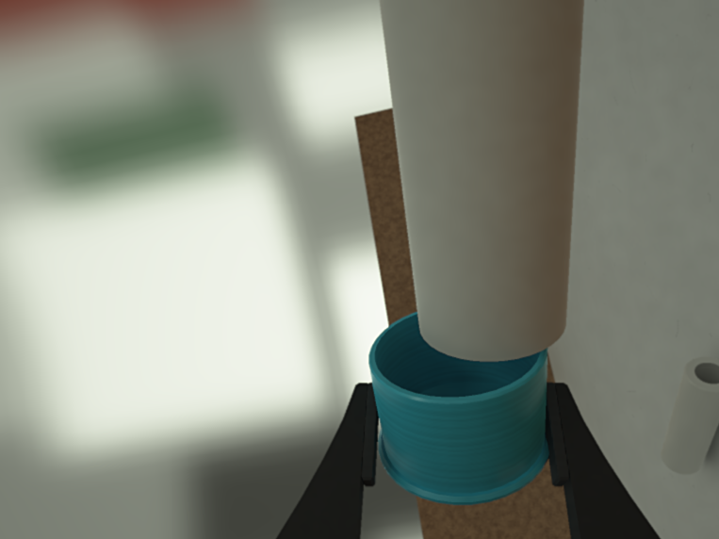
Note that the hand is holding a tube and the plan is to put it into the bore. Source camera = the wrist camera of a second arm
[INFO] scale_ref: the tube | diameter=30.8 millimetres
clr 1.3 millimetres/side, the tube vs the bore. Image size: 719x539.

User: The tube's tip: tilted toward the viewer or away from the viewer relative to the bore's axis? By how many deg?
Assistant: 0°
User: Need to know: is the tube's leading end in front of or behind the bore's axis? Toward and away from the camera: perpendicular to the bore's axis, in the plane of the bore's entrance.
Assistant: behind
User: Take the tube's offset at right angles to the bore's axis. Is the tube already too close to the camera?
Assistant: No
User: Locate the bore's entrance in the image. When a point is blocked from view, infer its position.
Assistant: (456, 345)
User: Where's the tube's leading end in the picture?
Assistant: (491, 320)
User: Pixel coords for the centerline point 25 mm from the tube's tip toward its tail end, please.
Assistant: (487, 204)
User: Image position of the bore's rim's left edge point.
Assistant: (375, 349)
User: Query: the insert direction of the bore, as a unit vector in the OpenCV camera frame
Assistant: [0.10, 0.85, 0.51]
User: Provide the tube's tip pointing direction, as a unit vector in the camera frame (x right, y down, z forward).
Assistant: [0.10, 0.85, 0.51]
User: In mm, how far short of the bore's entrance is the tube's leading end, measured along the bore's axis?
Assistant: 1.1 mm
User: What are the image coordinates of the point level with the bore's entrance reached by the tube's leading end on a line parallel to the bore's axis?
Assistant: (491, 324)
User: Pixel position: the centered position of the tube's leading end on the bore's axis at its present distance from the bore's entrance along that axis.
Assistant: (456, 340)
